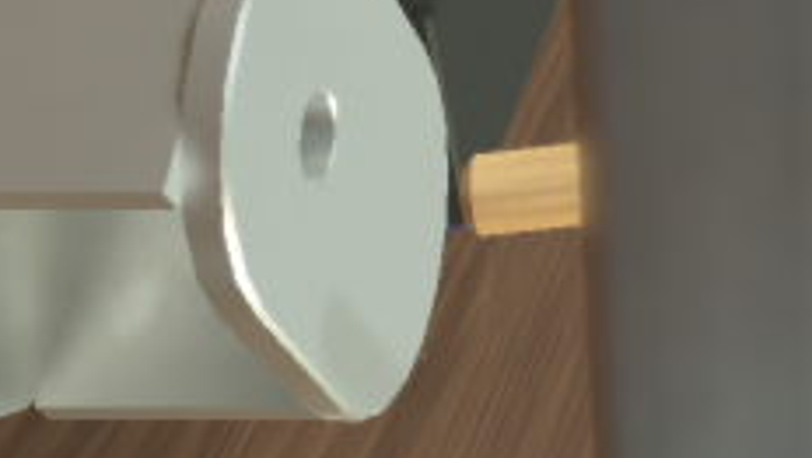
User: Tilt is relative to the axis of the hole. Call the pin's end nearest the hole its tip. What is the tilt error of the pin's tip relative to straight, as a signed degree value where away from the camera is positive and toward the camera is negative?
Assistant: -6°

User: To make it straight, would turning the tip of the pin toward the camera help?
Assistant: No

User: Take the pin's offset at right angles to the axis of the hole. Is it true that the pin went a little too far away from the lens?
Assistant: No

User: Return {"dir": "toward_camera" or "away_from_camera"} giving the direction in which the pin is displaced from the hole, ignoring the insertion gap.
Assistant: {"dir": "toward_camera"}

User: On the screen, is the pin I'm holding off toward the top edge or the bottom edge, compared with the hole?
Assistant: bottom

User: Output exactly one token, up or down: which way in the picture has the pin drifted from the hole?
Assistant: down

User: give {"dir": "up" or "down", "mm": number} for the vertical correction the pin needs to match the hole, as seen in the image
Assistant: {"dir": "up", "mm": 4.1}

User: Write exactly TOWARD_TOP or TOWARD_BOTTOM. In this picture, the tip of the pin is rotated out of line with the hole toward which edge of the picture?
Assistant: TOWARD_BOTTOM

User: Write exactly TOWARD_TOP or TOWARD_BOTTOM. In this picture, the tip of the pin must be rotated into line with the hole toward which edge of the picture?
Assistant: TOWARD_TOP
